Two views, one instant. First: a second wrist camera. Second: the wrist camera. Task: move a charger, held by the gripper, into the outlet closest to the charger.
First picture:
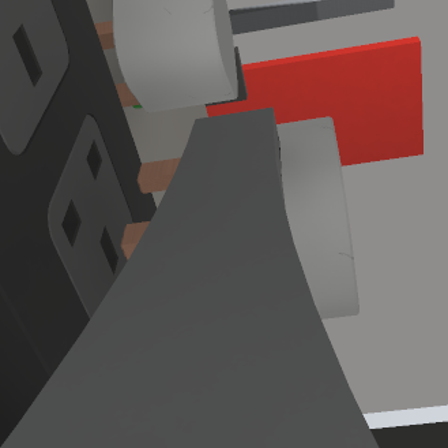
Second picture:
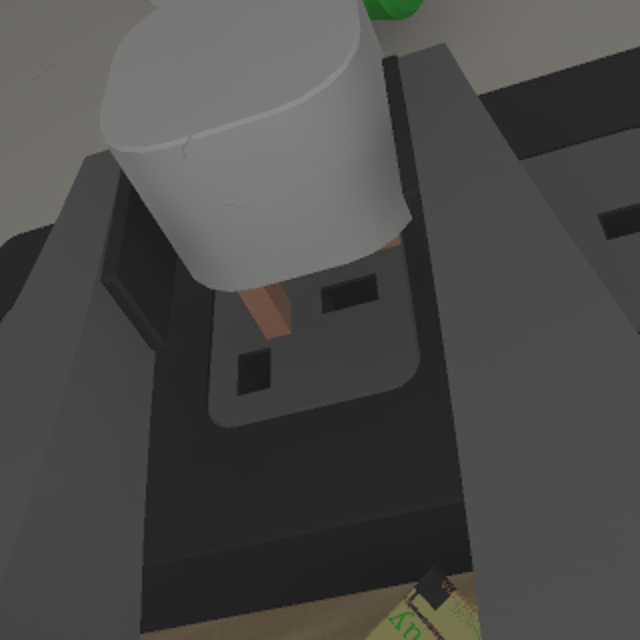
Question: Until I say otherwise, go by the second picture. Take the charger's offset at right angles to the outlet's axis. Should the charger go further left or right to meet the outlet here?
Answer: left
